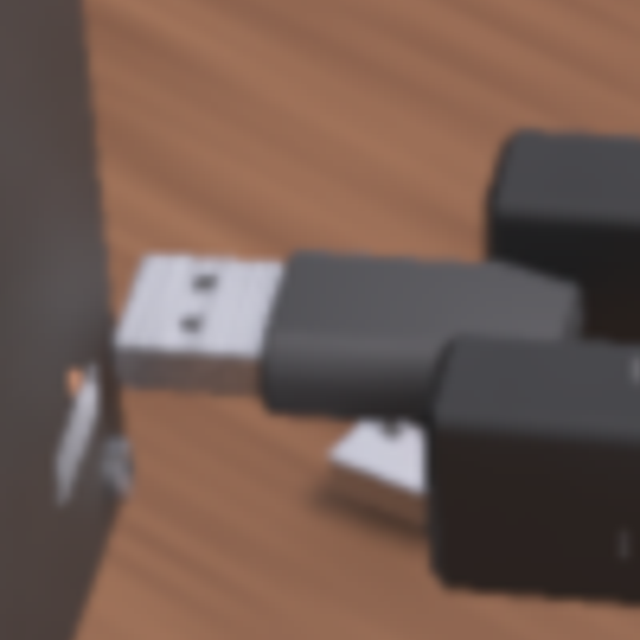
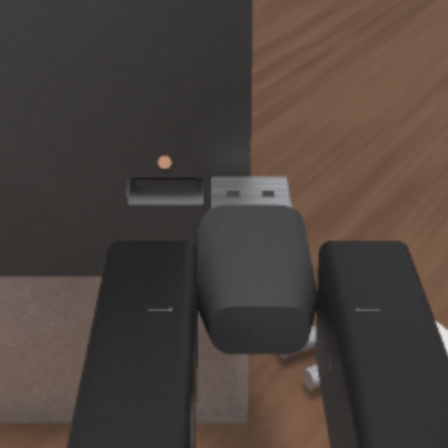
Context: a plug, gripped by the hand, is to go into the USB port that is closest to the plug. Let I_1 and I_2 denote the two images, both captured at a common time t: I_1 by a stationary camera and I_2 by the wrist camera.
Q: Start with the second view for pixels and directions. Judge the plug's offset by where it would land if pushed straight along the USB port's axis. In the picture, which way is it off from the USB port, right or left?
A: right

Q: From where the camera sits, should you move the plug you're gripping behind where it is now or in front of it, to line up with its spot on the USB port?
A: Behind
